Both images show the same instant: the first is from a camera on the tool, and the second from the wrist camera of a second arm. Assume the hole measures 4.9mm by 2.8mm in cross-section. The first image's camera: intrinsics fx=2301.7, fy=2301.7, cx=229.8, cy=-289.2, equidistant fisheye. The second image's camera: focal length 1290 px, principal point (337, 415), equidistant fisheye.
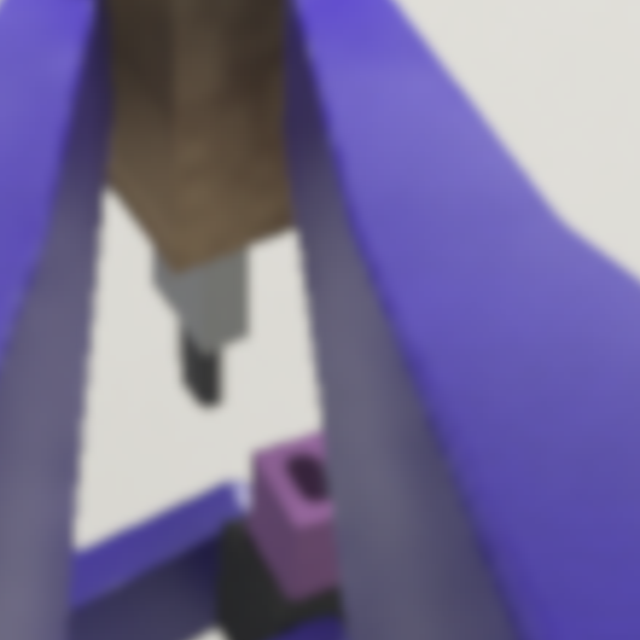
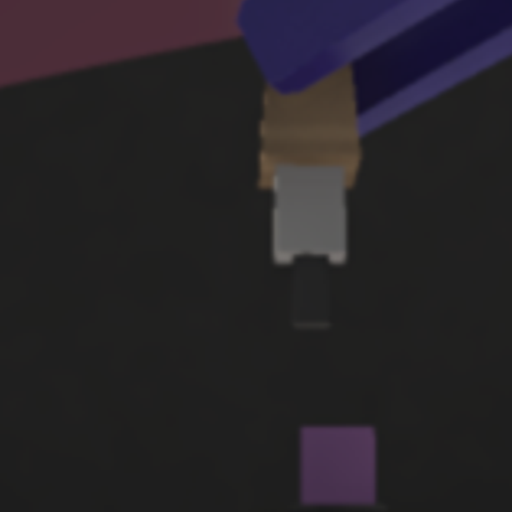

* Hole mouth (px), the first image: (310, 477)
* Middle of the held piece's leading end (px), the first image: (202, 389)
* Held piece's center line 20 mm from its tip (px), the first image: (198, 180)
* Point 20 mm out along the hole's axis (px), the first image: (329, 289)
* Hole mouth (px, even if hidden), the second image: (337, 432)
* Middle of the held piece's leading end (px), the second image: (312, 325)
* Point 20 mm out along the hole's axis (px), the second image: (337, 266)
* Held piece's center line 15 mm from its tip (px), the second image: (309, 197)
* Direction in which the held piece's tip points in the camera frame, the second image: [0.03, 0.98, -0.21]
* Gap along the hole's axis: 10.2 mm
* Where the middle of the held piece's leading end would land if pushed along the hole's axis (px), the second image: (311, 416)
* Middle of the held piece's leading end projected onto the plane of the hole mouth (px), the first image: (197, 480)

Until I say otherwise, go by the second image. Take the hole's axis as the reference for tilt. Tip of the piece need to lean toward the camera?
Yes

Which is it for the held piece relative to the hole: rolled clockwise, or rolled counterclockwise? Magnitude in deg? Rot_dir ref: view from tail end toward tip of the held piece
Counterclockwise, 5 degrees

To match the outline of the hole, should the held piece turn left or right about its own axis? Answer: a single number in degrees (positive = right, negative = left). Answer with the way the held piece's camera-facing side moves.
-5

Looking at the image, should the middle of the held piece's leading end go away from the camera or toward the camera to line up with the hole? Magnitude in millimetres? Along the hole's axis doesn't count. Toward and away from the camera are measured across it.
Away, 7.8 mm

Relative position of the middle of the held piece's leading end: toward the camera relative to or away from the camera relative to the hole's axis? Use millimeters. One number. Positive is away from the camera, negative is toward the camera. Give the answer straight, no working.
-7.8

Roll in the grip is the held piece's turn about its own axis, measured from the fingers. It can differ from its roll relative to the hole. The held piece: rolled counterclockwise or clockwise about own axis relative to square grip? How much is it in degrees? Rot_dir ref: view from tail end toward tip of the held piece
Counterclockwise, 27 degrees

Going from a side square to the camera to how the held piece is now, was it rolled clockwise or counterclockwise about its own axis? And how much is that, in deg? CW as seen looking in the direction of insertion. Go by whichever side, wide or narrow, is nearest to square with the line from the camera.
Hard to tell from this view: probably between 23 degrees clockwise and 16 degrees counterclockwise. A closer look or another angle would help.

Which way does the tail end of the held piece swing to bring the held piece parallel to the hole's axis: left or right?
Right

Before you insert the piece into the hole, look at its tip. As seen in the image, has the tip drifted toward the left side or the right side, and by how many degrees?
The right side, 2 degrees
